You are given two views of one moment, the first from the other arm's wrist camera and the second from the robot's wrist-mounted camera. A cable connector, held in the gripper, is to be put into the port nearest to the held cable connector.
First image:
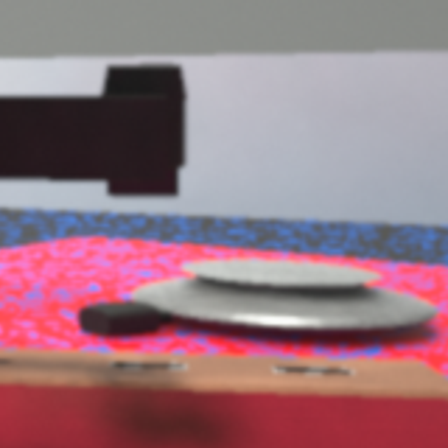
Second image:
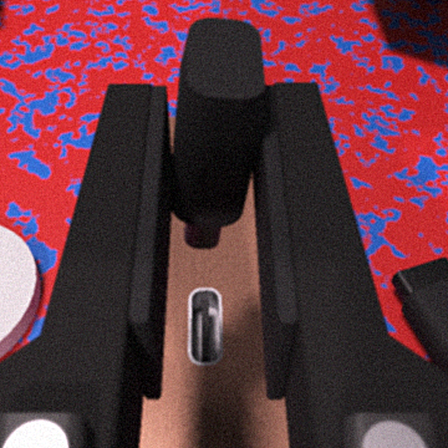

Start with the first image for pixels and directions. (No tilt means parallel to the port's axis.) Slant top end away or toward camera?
away
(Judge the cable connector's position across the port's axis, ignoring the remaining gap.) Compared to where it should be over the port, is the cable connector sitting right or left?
left
